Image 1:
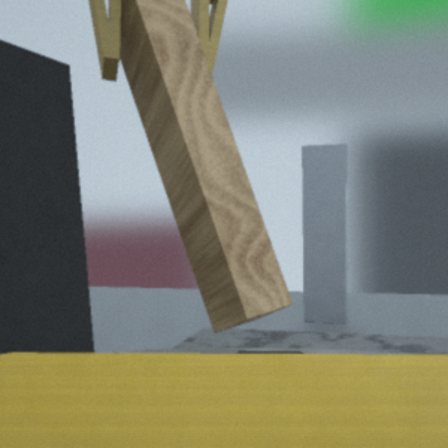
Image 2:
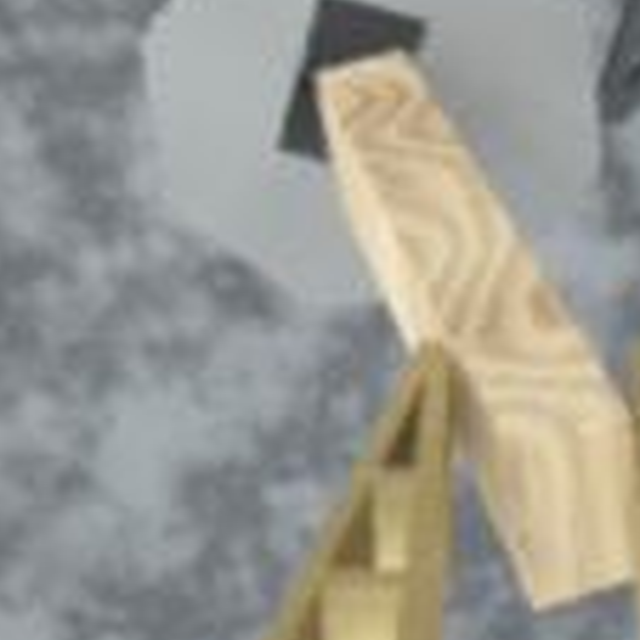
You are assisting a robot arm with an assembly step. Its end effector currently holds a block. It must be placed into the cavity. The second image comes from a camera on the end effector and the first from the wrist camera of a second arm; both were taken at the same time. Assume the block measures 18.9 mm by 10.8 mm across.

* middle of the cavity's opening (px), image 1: x=269, y=352
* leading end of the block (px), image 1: x=251, y=319
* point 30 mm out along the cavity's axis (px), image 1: x=270, y=211
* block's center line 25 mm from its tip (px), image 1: x=213, y=211
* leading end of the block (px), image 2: x=371, y=129
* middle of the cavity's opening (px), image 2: x=351, y=86
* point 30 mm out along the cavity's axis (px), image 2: x=323, y=180
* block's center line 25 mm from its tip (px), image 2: x=426, y=231
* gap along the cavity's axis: 7 mm
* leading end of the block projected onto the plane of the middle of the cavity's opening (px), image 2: x=376, y=109
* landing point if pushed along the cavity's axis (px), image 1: x=251, y=352
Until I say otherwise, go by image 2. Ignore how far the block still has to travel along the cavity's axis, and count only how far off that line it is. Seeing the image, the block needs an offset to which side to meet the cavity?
The left
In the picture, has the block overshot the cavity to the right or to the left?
It has overshot to the right.
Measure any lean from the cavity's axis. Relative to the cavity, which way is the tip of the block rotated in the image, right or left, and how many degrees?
Left, 20 degrees
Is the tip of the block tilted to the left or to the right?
The tip is tilted to the left.
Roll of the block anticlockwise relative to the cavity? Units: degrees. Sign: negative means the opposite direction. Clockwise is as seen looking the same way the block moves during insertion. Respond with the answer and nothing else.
26
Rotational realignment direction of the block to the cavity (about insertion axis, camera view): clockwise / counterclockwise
clockwise
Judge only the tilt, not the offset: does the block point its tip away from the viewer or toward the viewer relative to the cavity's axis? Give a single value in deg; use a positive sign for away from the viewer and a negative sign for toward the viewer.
-1
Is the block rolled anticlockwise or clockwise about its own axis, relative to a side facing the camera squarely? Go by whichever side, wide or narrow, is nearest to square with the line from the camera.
clockwise
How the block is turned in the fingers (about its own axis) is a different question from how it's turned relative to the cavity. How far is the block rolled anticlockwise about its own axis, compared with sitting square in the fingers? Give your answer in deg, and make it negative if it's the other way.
7
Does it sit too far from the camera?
Yes.
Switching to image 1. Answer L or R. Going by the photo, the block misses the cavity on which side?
L
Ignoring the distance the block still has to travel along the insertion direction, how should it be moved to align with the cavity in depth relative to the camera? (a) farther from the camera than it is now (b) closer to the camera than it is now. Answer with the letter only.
b
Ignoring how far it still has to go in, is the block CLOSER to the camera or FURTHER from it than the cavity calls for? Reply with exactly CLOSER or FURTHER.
FURTHER
